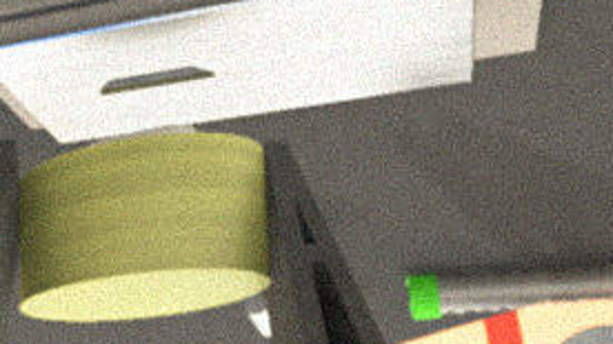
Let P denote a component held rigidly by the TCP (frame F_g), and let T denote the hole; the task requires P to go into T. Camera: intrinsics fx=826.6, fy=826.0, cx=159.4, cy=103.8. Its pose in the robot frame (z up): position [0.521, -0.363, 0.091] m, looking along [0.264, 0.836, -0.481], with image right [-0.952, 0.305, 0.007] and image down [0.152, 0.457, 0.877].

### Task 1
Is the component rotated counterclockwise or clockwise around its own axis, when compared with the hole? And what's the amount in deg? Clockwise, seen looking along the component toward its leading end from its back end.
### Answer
Counterclockwise, 4.1°
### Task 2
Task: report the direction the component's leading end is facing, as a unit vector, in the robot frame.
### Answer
[0.03, -0.02, -1.00]
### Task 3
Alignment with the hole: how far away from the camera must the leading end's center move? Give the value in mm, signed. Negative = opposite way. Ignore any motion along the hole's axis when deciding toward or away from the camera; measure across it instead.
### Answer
0
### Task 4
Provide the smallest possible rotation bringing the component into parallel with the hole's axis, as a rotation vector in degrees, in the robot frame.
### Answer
[1, 2, 0]
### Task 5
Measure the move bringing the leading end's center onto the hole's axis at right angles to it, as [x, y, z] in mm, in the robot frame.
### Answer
[-2.8, 1.2, 0.0]
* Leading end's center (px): (136, 134)
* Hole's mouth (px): (153, 79)
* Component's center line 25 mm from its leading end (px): (141, 276)
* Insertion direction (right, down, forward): [-0.01, -0.88, 0.48]
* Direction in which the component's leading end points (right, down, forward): [-0.04, -0.88, 0.47]
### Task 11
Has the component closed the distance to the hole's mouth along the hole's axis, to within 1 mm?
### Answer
No
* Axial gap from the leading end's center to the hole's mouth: 11 mm
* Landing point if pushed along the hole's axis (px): (137, 79)
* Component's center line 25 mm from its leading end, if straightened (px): (135, 276)
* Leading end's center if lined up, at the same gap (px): (154, 135)
